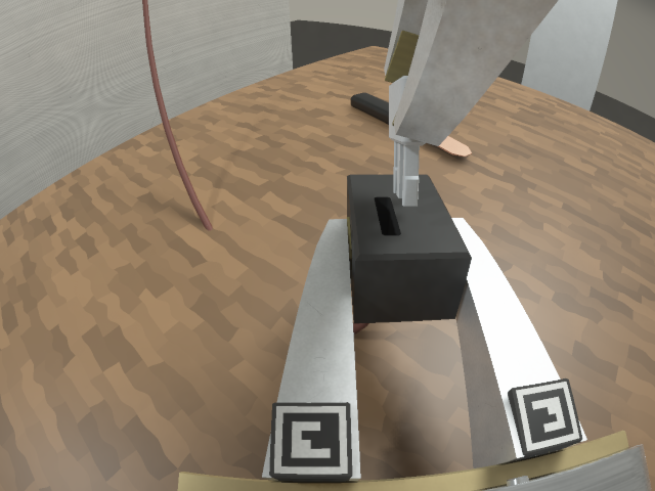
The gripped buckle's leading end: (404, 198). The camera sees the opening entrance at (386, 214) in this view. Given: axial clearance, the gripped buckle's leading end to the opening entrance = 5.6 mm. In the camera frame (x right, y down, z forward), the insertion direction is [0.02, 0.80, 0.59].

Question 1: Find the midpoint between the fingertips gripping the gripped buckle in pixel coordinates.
(406, 105)
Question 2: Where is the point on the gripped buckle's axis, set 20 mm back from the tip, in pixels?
(405, 133)
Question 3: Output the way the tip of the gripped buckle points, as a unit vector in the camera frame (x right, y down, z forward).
[0.02, 0.94, 0.35]
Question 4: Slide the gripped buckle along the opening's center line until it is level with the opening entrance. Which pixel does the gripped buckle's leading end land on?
(402, 214)
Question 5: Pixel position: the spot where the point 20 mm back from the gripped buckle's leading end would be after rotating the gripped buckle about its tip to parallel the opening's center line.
(409, 136)
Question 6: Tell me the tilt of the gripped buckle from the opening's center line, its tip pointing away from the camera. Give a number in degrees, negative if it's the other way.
-15.6
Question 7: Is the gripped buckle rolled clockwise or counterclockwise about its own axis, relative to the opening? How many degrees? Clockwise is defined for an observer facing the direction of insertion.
1.1° clockwise
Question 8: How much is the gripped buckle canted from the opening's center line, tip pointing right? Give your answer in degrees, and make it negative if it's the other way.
2.8
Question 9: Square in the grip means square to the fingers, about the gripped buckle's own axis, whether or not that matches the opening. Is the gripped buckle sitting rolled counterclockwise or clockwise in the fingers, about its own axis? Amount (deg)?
2.6° counterclockwise
